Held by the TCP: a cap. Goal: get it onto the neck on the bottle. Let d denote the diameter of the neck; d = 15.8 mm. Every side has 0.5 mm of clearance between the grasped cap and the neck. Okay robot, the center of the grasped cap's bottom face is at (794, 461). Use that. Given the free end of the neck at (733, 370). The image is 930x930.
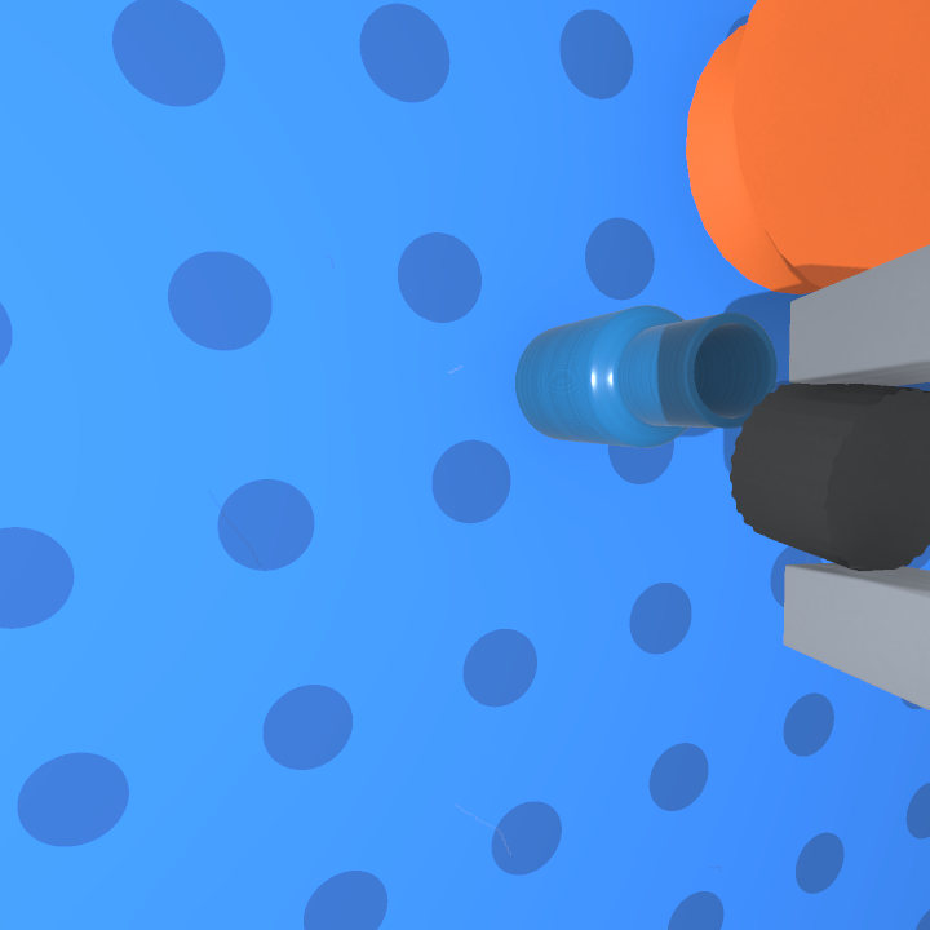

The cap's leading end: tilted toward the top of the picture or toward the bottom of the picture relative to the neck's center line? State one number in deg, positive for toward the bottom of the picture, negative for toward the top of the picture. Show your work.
Leading end at (794, 461)
10 mm back along its center line: (866, 477)
If it were straight, that would be at (865, 467)
The difference has a component of 9.6 px toward the bottom of the picture
At about 8.85 px/mm, that's 9.6 / 8.85 = 1.1 mm
Its back end leans asin(1.1 / 10) = 6° that way, so its leading end points toward the top of the picture
=> -6
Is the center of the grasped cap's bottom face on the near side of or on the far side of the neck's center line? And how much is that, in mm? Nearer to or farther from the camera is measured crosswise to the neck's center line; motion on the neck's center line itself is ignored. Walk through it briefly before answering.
Leading end at (794, 461), neck at (733, 370)
Gap along the axis ≈ 8.9 mm
Pushed straight on, it lands at (744, 456)
Its miss has a component of 15.2 px to the far side
Scale that way ≈ 5.85 px/mm
Offset = 15.2 / 5.85 = 2.6 mm
=> 2.6 mm to the far side
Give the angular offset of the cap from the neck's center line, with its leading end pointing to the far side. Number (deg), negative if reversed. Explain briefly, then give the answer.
Leading end at (794, 461)
10 mm back along its center line: (866, 477)
If it were straight, that would be at (865, 467)
The difference has a component of 1.6 px to the far side
At about 6.6 px/mm, that's 1.6 / 6.6 = 0.2 mm
Its back end leans asin(0.2 / 10) = 1° that way, so its leading end points to the near side
=> -1
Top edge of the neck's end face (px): (736, 312)
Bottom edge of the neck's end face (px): (730, 428)
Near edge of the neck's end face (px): (685, 369)
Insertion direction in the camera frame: [-0.33, -0.09, 0.94]
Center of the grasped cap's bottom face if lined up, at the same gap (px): (784, 366)
